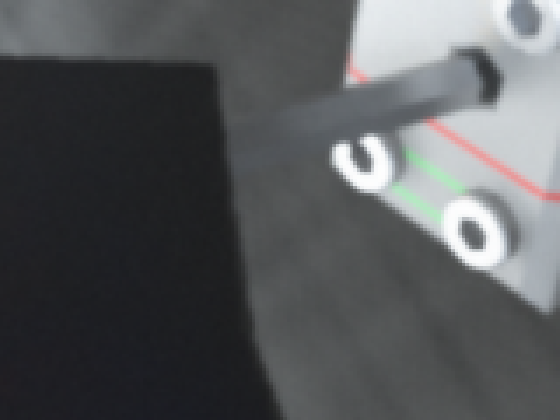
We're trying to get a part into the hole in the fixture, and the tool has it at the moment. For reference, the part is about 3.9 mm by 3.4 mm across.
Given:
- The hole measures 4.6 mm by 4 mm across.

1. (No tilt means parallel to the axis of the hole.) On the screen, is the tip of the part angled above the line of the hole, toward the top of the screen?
No
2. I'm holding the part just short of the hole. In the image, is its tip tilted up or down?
Down
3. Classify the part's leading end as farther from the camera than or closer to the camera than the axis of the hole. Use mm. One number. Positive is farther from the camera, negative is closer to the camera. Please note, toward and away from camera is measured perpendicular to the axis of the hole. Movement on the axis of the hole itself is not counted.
0.0
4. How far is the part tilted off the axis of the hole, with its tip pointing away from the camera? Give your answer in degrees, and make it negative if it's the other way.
-10
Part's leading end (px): (468, 80)
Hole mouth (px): (473, 77)
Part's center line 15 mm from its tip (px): (278, 134)
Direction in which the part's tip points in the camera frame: [0.91, -0.26, 0.33]
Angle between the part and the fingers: 65°
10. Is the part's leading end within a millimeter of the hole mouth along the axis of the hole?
Yes
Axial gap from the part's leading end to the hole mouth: 0.5 mm
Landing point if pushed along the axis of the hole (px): (473, 77)
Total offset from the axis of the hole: 0.0 mm
